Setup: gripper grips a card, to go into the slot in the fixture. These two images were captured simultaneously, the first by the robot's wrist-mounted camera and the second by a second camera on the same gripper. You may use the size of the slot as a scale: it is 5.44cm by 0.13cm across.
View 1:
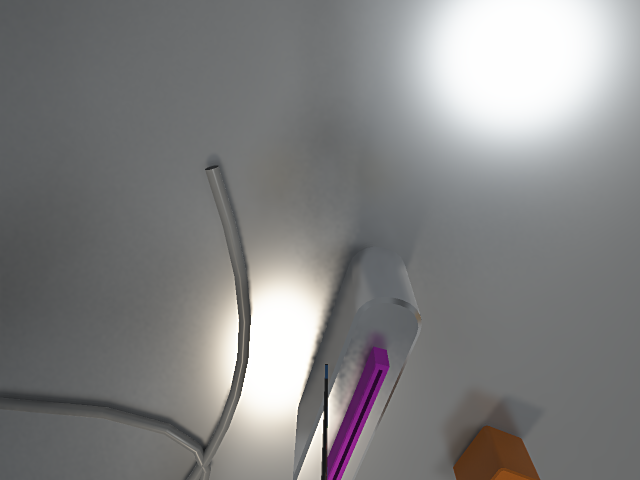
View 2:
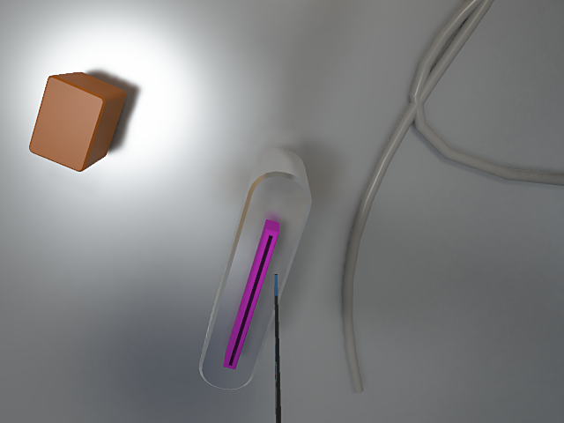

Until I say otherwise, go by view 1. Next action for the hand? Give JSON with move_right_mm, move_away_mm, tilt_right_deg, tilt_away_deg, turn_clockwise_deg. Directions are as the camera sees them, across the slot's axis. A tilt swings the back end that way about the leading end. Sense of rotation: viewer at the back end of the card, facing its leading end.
{"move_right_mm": 9.1, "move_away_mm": 6.2, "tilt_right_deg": 0, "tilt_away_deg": 12, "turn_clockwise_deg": 17}
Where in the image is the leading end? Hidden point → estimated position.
x=326, y=444
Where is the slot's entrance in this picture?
x=354, y=433
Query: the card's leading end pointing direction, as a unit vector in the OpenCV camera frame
[0.03, -0.20, 0.98]
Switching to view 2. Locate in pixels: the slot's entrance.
x=249, y=303
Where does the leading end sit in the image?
x=276, y=336
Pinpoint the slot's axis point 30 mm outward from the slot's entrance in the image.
x=243, y=357
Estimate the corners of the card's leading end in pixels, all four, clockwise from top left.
x=274, y=277, x=277, y=277, x=277, y=385, x=275, y=385
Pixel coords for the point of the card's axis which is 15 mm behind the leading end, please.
x=276, y=372
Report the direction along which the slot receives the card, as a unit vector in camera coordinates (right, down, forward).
[-0.01, -0.34, 0.94]
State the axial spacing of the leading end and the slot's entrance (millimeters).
10.9
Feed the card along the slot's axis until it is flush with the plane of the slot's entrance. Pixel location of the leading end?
x=276, y=318
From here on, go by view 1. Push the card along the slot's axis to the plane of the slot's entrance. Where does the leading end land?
x=326, y=419
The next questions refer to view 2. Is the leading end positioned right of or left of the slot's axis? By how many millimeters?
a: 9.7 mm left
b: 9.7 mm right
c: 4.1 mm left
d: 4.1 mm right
b
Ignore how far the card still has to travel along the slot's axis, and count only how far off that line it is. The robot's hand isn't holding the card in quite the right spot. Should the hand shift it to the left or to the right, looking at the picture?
It should shift it to the left.
